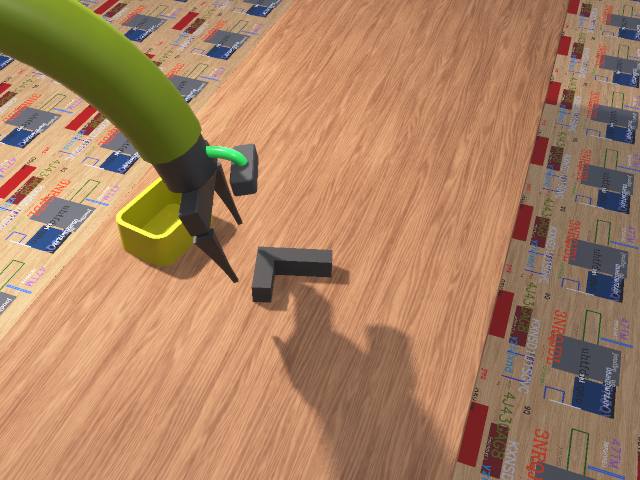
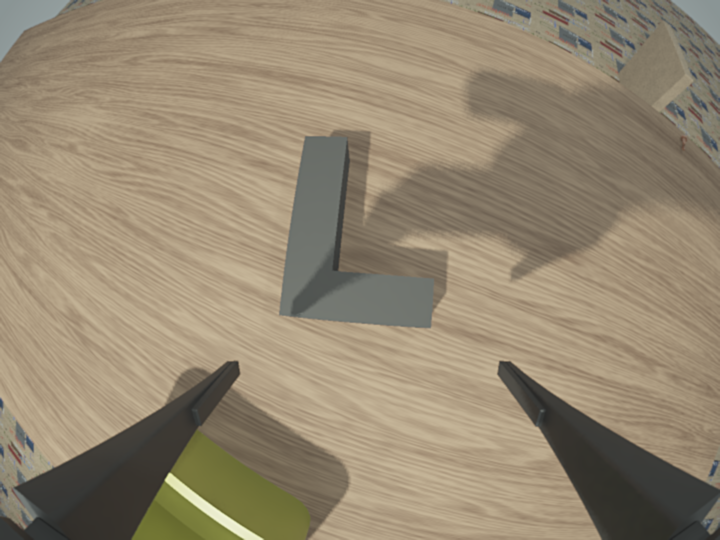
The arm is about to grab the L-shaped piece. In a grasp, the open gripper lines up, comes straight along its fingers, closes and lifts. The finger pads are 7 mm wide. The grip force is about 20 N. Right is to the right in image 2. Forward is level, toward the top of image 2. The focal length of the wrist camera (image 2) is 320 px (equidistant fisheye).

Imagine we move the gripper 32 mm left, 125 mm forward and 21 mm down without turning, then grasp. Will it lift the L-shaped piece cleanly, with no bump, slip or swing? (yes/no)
no

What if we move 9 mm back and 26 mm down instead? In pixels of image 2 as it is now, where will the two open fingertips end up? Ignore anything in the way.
(260, 379) and (476, 379)

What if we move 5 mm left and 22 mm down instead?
(248, 361) and (470, 362)

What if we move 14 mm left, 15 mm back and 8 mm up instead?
(203, 402) and (471, 410)

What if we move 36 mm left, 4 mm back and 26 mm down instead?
(197, 364) and (404, 373)
